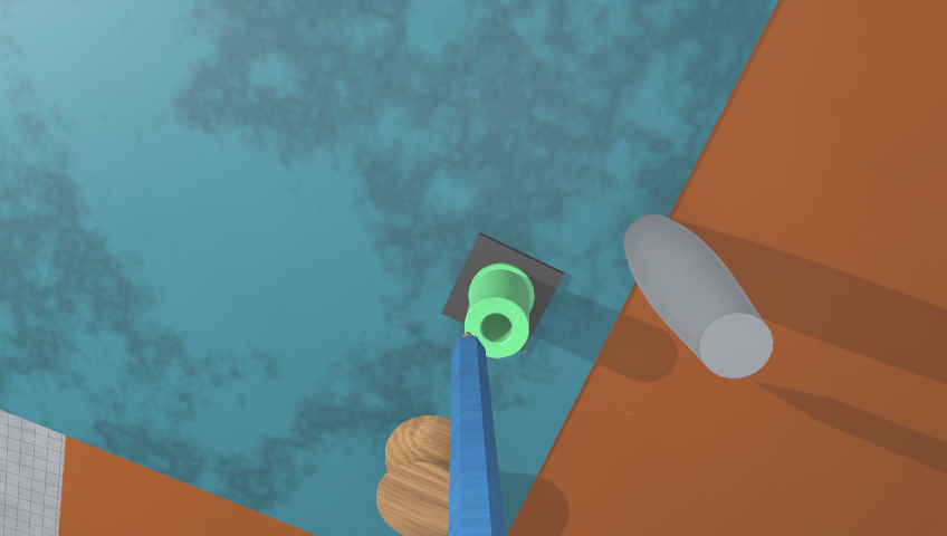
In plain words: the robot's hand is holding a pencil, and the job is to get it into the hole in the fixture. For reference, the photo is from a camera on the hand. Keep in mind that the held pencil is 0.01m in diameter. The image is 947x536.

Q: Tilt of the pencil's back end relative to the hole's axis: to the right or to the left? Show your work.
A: Leading end at (467, 332)
50 mm back along its center line: (471, 410)
If it were straight, that would be at (447, 410)
The difference has a component of 22.9 px to the right
At about 4.14 px/mm, that's 22.9 / 4.14 = 5.5 mm
Its back end leans asin(5.5 / 50) = 6° that way, so its leading end points to the left
Answer: Right
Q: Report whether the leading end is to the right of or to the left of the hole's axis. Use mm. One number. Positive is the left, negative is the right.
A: 9.5
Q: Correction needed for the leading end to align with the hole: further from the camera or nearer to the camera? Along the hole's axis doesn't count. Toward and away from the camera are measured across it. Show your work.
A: Leading end at (467, 332), hole at (496, 328)
Gap along the axis ≈ 32.5 mm
Pushed straight in, it lands at (476, 299)
Its miss has a component of 24.5 px nearer to the camera
Scale that way ≈ 2.52 px/mm
Offset = 24.5 / 2.52 = 9.7 mm
Answer: Further
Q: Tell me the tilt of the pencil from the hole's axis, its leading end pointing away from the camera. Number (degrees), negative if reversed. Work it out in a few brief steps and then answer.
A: Leading end at (467, 332)
50 mm back along its center line: (471, 410)
If it were straight, that would be at (447, 410)
The difference has a component of 4.6 px nearer to the camera
At about 3.69 px/mm, that's 4.6 / 3.69 = 1.2 mm
Its back end leans asin(1.2 / 50) = 1° that way, so its leading end points further from the camera
Answer: 1
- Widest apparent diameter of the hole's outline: 31 px
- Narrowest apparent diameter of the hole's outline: 29 px
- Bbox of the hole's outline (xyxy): [481, 314, 512, 342]
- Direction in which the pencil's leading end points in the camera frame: [-0.02, -0.27, 0.96]
